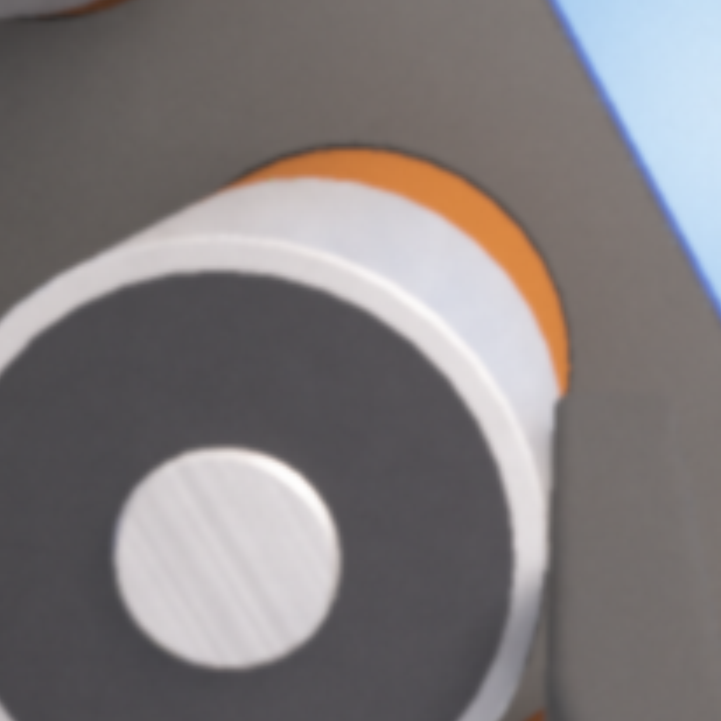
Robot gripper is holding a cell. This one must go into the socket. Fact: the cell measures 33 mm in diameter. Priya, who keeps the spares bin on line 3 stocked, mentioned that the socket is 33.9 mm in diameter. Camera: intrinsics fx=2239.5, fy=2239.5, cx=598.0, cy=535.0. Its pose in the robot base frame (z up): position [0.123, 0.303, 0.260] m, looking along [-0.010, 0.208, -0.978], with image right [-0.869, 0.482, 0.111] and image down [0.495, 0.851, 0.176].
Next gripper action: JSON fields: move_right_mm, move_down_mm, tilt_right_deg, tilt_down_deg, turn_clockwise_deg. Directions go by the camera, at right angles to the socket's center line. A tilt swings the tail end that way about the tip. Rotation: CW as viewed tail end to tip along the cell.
{"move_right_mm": -0.1, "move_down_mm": 0.0, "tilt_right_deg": 0, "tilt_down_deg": 0, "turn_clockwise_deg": 0}
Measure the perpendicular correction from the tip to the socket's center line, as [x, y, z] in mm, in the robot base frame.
[0.1, 0.0, 0.0]
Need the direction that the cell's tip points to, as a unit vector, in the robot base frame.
[-0.13, 0.00, -0.99]
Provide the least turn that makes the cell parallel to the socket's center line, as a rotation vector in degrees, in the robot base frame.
[0, 0, 0]
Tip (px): (357, 363)
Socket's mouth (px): (357, 360)
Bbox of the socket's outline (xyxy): [144, 144, 570, 566]
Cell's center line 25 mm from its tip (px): (316, 423)
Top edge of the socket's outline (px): (352, 142)
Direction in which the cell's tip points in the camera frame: [0.00, -0.24, 0.97]
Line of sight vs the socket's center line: 11°
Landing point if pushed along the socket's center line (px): (359, 359)
